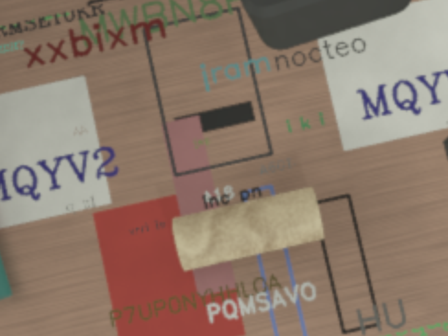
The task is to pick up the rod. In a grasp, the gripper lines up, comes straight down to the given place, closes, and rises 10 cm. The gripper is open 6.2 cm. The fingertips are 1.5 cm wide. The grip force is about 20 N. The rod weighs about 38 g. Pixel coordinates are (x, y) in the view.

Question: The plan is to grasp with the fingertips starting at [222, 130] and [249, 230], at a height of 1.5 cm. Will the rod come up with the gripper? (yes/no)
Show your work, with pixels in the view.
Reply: Way in: a finger hits the rod at [260, 224].
Answer: no
